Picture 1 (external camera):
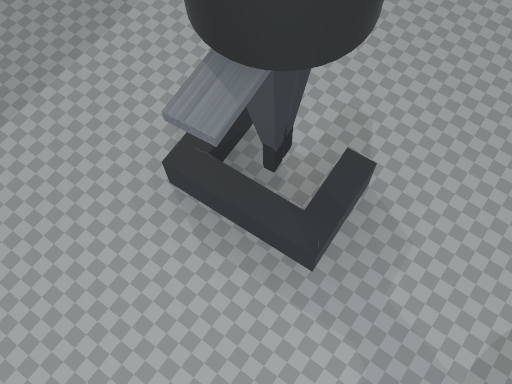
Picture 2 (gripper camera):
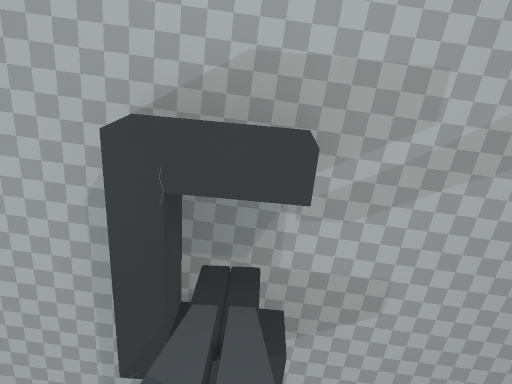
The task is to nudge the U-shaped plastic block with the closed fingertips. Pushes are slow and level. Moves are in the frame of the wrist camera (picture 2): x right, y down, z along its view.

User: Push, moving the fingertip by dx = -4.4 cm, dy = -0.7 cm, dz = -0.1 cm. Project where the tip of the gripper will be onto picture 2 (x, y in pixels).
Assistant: (102, 254)

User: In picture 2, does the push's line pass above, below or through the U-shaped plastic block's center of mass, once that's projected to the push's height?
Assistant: Through it

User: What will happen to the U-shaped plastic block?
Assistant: It slides along with almost no turn.

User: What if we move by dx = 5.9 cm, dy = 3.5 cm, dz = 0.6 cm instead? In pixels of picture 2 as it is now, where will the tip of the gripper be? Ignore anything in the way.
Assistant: (397, 368)

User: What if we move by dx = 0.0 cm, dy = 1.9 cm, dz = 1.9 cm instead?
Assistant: (234, 311)
